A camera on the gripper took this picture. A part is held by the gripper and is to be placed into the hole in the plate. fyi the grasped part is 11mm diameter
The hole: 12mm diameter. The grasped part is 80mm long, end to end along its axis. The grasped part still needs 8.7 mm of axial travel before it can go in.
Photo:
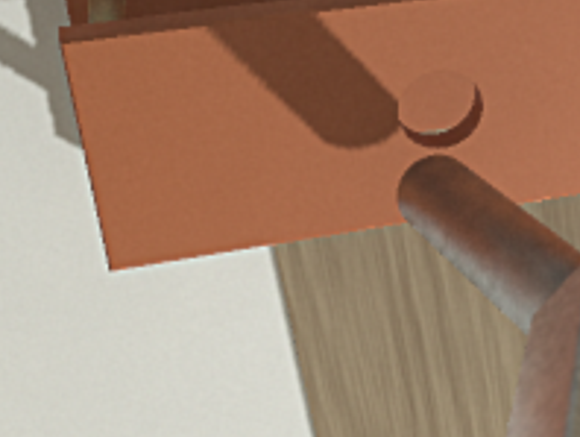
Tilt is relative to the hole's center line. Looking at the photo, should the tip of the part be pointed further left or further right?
It should be pointed further right.

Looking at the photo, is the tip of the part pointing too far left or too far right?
It's pointing too far left.

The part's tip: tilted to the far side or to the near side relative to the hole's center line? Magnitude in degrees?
8° to the far side

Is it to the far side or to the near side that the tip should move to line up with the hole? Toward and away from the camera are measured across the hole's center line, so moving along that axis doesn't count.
near side

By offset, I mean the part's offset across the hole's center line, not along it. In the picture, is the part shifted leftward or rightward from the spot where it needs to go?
It's shifted leftward.

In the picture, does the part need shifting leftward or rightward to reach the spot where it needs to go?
It needs shifting rightward.

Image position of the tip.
(436, 193)

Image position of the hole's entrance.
(440, 109)

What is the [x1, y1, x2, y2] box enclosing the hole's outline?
[397, 69, 482, 148]

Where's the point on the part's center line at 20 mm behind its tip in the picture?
(484, 234)

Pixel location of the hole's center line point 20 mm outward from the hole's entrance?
(473, 173)

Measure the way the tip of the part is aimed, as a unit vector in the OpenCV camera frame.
[-0.43, -0.28, 0.86]

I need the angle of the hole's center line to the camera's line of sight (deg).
27

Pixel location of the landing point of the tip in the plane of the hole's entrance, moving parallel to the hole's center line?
(423, 165)

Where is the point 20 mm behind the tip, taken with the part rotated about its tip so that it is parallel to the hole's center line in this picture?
(469, 265)
